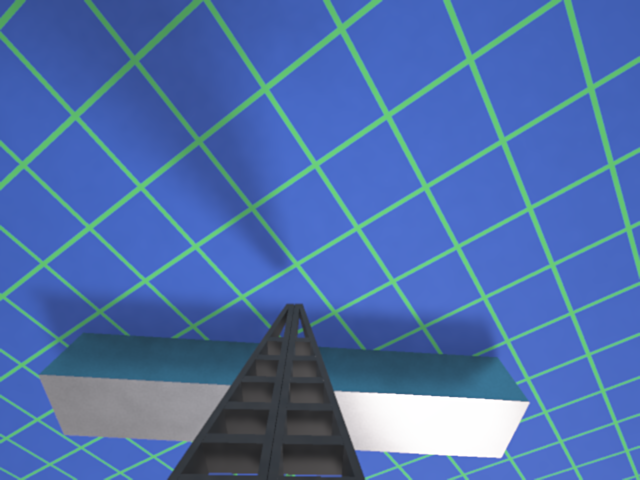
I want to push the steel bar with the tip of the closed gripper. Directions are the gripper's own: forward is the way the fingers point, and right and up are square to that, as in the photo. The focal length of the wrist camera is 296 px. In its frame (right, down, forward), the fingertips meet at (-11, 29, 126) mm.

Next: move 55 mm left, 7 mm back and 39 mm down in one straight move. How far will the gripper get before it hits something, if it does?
About 50 mm
